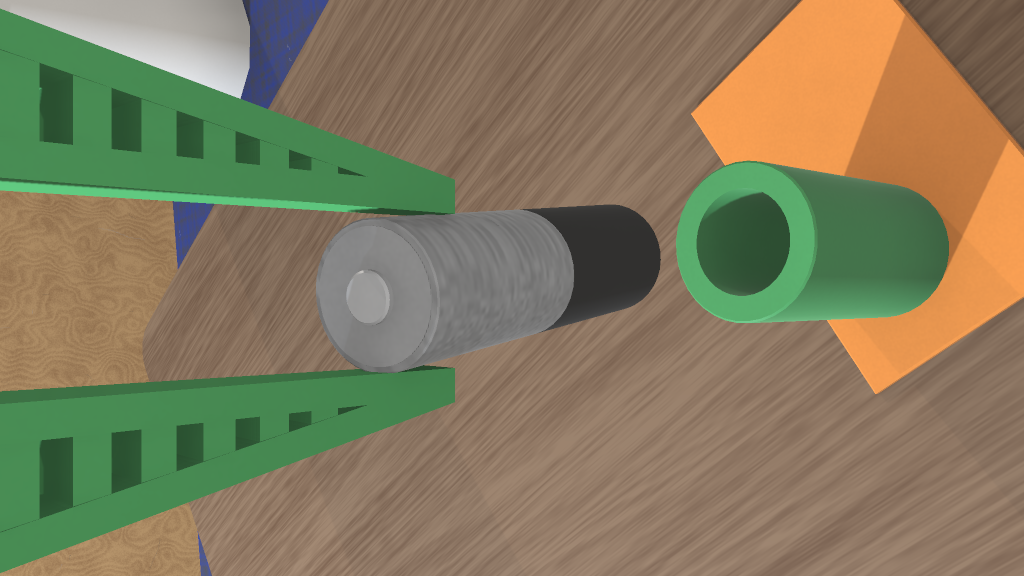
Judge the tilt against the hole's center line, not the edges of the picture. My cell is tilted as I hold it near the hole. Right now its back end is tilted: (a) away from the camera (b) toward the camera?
b

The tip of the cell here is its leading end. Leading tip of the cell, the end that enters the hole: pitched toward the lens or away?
Away

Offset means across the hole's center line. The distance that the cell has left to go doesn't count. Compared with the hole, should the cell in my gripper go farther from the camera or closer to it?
It should go closer to the camera.

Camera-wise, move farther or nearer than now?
Nearer

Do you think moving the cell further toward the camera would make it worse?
No

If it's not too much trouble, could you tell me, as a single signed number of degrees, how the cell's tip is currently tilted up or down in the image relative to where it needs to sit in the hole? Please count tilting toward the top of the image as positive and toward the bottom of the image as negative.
+5°

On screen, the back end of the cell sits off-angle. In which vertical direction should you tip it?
Up

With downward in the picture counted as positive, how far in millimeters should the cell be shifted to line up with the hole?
-4.0 mm
